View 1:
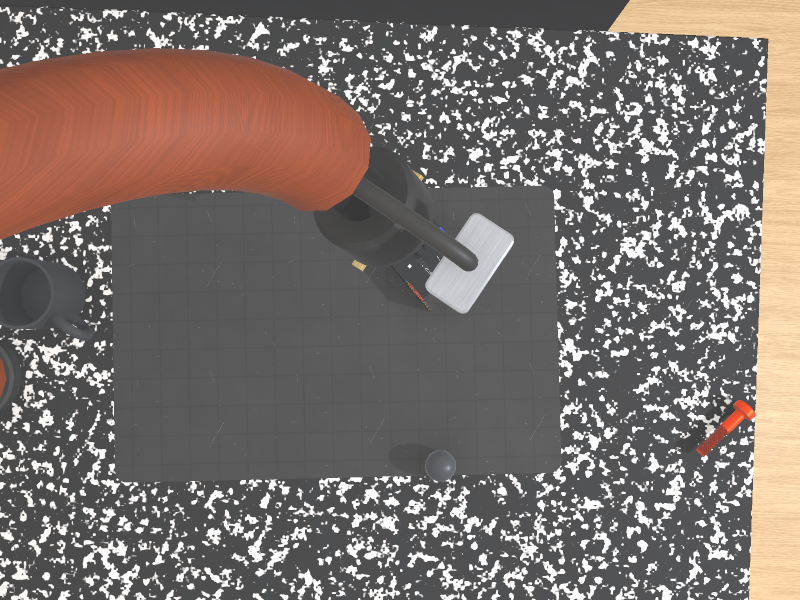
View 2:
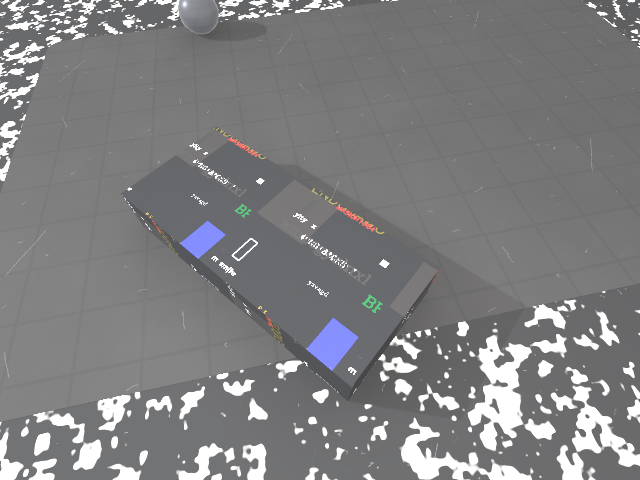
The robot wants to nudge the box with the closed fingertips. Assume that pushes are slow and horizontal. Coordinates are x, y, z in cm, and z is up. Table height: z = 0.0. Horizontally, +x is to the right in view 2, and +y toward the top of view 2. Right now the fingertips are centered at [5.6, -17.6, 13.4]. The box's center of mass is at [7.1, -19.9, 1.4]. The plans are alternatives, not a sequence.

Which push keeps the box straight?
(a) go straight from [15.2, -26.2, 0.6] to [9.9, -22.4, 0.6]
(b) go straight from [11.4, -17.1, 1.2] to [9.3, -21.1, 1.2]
(a)

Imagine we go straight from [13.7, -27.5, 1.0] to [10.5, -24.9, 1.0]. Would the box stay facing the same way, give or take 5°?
Yes.

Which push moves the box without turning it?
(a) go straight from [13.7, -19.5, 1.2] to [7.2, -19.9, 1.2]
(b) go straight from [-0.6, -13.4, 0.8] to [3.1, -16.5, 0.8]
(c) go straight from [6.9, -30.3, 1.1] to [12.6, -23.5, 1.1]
(b)

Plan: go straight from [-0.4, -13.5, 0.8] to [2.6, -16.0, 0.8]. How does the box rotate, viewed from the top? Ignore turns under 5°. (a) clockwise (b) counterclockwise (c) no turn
c
